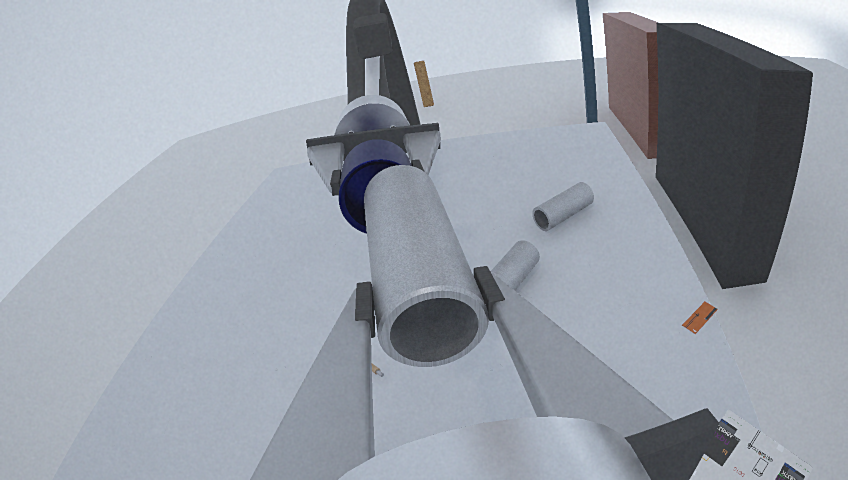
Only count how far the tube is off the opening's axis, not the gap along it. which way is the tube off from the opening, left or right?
right
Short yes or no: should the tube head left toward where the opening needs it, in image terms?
Yes
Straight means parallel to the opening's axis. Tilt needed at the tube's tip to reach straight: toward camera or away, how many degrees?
Away, 5°
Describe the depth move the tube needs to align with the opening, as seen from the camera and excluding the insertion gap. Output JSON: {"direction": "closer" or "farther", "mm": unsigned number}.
{"direction": "farther", "mm": 3.5}
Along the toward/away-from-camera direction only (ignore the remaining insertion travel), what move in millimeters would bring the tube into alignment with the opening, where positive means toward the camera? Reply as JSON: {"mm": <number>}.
{"mm": -3.5}
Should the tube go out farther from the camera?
Yes
